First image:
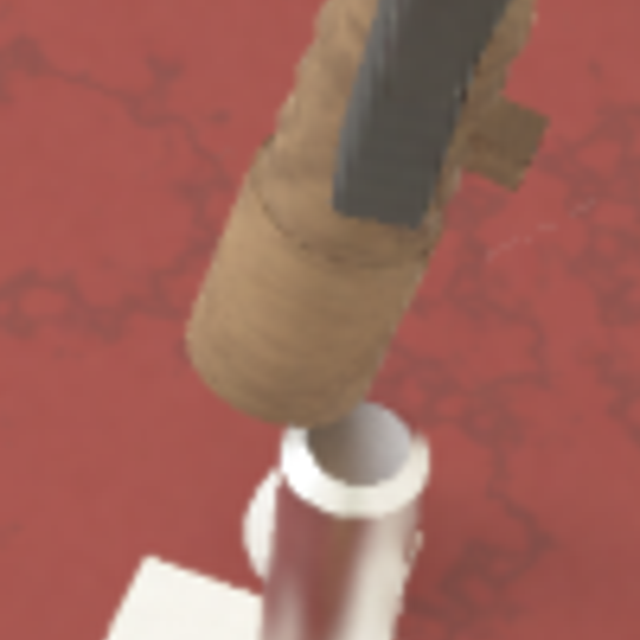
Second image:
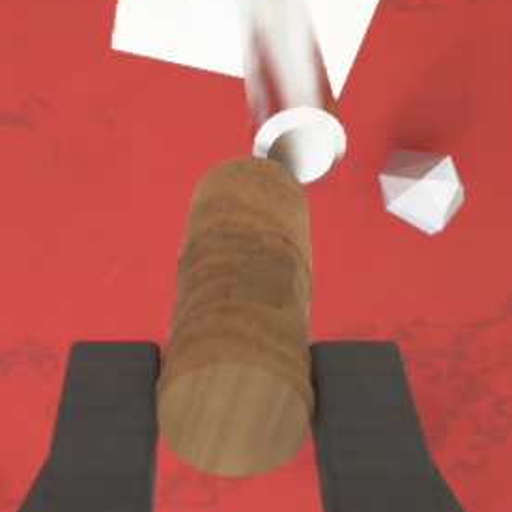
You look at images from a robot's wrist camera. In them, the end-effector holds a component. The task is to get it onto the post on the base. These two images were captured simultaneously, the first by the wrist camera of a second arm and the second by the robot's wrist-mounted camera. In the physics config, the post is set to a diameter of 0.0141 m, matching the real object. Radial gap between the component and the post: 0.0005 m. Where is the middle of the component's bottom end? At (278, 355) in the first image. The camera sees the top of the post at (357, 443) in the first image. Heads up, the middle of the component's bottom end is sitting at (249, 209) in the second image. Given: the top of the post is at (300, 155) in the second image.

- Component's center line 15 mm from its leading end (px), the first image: (325, 249)
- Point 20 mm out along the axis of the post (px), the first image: (380, 312)
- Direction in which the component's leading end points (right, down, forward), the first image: [-0.26, 0.59, 0.76]
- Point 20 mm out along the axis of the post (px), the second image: (317, 241)
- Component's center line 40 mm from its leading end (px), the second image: (236, 368)
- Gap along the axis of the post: 2 mm
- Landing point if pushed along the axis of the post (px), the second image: (248, 201)
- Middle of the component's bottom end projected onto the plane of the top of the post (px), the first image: (276, 368)
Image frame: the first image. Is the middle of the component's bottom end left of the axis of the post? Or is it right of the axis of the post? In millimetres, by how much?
Left, 9 mm
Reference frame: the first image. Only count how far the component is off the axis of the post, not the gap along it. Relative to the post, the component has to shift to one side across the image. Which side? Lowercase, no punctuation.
right
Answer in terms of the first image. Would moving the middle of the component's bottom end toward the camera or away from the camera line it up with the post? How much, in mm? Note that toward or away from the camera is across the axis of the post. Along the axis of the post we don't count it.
Toward, 7 mm
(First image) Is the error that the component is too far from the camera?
Yes
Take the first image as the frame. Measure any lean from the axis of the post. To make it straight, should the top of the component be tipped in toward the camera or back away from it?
It should be tipped 6 degrees in toward the camera.
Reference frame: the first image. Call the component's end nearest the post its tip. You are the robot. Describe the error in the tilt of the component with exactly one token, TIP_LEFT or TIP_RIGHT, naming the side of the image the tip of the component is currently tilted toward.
TIP_LEFT
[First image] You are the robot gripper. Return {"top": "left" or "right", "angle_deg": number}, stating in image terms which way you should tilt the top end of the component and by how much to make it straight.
{"top": "left", "angle_deg": 11}
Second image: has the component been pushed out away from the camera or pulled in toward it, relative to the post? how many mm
pushed out away from the camera, 7 mm
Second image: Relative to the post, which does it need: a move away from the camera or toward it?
toward
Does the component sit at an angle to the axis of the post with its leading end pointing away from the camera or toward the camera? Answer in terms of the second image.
Away
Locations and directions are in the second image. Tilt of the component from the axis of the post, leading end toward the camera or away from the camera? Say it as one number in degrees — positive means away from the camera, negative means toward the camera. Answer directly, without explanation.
12
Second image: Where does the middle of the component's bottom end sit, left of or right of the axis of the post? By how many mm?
Left, 9 mm
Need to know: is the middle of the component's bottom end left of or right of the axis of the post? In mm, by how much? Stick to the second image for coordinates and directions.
Left, 9 mm
